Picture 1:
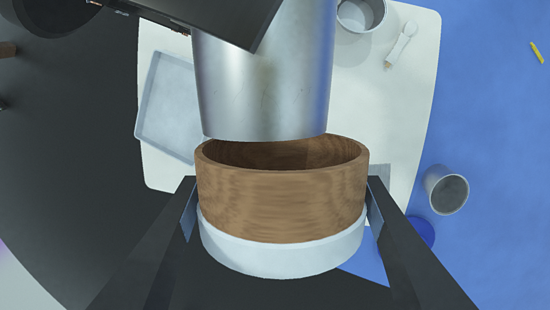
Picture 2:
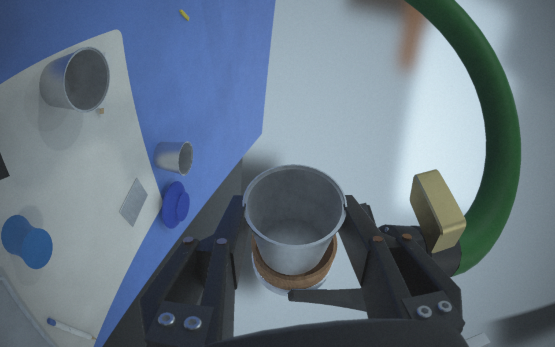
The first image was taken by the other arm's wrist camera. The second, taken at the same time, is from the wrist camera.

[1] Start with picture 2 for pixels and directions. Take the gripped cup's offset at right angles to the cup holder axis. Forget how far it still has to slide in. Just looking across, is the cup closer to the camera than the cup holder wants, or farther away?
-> closer
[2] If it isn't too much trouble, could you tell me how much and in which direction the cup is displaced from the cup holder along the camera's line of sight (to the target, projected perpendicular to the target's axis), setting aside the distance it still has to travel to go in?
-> 7.3 mm toward the camera
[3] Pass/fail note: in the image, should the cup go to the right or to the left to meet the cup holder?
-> To the right
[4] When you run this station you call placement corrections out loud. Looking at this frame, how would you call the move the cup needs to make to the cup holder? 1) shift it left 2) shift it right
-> 2
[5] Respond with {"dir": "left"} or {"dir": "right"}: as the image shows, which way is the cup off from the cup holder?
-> {"dir": "left"}
